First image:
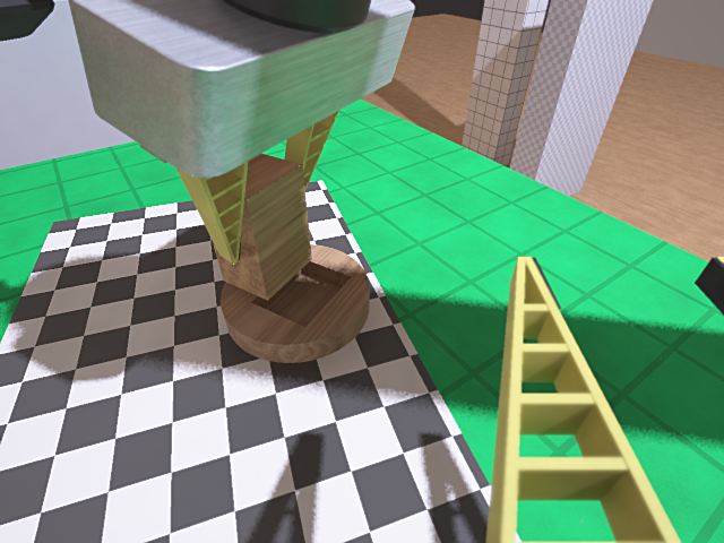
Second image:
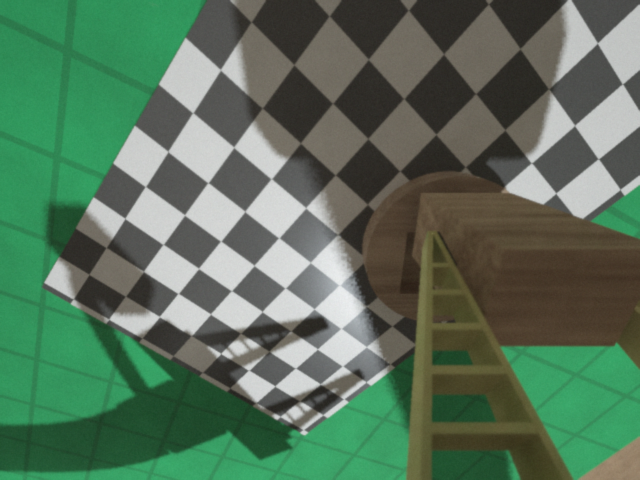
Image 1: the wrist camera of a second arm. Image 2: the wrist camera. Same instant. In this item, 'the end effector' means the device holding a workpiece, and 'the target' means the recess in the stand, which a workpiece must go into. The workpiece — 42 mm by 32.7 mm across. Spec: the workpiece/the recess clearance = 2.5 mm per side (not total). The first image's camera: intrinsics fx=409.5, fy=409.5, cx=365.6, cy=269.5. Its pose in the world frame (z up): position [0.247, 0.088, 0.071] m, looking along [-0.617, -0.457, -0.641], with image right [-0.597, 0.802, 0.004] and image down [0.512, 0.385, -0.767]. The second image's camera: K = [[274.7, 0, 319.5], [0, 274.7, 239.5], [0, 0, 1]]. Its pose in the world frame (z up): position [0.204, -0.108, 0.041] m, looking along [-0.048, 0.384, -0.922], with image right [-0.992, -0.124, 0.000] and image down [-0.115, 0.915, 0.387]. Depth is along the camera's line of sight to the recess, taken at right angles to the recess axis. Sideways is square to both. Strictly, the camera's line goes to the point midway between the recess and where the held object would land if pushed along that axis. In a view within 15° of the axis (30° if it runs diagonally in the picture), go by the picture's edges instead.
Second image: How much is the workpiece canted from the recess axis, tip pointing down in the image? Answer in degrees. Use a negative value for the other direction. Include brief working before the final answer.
Tip at (458, 225)
50 mm back along its center line: (530, 277)
If it were straight, that would be at (530, 277)
The difference has a component of 0.0 px down in the image
At about 3.37 px/mm, that's 0.0 / 3.37 = 0.0 mm
Its rear end leans asin(0.0 / 50) = 0° that way
=> 0

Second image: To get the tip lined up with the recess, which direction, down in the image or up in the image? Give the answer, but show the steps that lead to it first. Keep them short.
Tip at (458, 225), recess at (446, 264)
Gap along the axis ≈ 4.8 mm
Pushed straight in, it lands at (454, 222)
Its miss has a component of 36.6 px up in the image
Scale that way ≈ 2.0 px/mm
Offset = 36.6 / 2.0 = 18.3 mm
=> Down

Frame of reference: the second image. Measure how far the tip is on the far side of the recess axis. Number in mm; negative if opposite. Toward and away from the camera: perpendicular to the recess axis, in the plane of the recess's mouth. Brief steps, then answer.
The second image: tip at (458, 225), recess at (446, 264)
The first image: tip at (269, 270), recess at (303, 289)
Let g be the gap along the axis, d the offset away from the second image's camera, and s the offset downward in the second image
s ≈ -18.3 mm
In the second image it looks -11.1 mm out along the axis: 0.6 g + 0.8 d + 0.07 s = -11.1
In the first image it looks -18.3 mm across the axis (right is positive): 0.99 d + 0.15 s = -18.3
Solving: g = 4.6 mm, d = -15.7 mm
=> -15.7
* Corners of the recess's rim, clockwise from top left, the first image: (251, 302), (301, 257), (351, 276), (305, 327)
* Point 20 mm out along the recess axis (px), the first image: (299, 262)
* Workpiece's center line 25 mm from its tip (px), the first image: (262, 235)
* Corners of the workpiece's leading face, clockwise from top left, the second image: (421, 192), (510, 192), (493, 255), (412, 255)
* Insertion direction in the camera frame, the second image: [0.00, -0.39, 0.92]
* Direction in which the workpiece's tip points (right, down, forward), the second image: [0.00, -0.39, 0.92]
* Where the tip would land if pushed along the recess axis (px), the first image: (270, 276)
